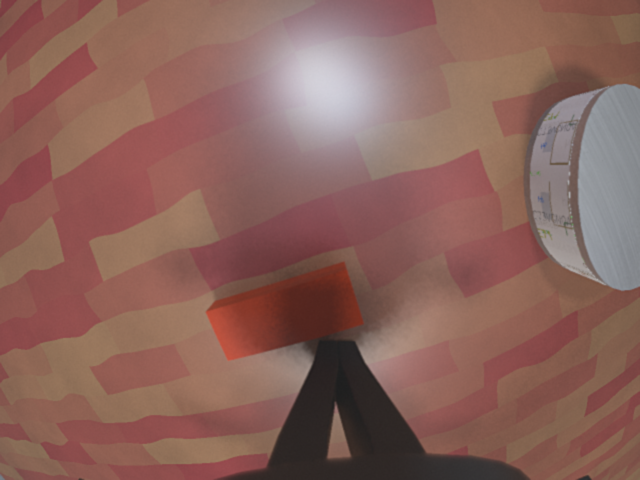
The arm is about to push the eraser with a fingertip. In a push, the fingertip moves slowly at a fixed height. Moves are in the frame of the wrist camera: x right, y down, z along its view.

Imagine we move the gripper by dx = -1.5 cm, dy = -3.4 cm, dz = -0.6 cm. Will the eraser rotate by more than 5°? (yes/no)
yes
